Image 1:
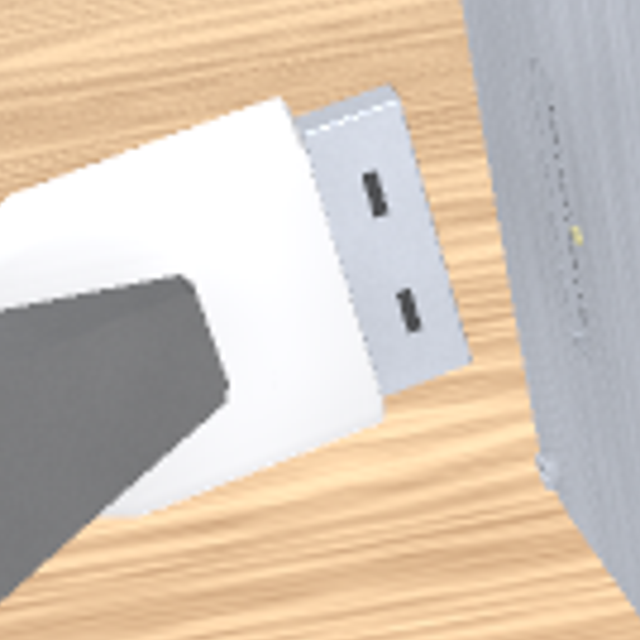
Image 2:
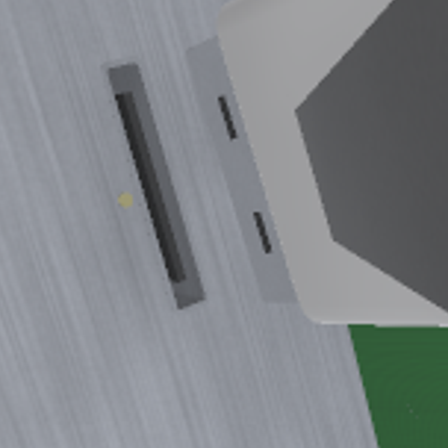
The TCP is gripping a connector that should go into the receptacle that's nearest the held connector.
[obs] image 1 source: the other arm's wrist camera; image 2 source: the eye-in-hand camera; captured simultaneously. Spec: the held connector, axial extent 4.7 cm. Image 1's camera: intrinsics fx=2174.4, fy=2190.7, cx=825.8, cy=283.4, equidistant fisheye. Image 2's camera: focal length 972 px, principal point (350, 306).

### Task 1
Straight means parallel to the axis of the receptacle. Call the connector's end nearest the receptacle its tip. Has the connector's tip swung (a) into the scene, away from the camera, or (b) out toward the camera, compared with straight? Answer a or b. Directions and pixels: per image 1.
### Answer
b

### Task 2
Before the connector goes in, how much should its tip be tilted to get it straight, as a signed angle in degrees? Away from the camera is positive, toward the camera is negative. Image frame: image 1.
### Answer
+4.2°

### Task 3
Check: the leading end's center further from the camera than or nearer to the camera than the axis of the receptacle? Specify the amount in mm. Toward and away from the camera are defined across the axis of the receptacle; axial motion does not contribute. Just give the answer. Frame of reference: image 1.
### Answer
4.7 mm further

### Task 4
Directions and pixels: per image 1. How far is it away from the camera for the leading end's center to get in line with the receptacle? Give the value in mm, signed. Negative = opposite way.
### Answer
-4.7

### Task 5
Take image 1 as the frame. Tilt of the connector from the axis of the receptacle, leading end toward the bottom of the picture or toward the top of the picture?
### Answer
up

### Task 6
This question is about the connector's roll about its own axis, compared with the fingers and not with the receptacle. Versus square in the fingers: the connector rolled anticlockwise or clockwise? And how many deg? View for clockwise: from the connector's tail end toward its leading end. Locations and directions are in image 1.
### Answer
0.0°
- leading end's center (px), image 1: (432, 227)
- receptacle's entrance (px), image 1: (560, 213)
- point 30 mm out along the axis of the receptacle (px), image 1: (293, 302)
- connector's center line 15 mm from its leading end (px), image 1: (301, 276)
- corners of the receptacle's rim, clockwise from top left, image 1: (530, 61), (546, 79), (589, 356), (573, 336)
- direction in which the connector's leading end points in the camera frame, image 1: [0.89, -0.35, 0.28]
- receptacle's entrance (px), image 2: (158, 189)
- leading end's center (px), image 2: (237, 175)
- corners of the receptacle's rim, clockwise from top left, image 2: (106, 69), (137, 61), (206, 299), (178, 310)
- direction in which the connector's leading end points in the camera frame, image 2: [-0.61, 0.00, 0.79]
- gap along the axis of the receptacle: 12.6 mm
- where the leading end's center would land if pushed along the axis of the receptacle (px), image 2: (192, 177)
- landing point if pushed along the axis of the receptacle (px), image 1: (541, 191)
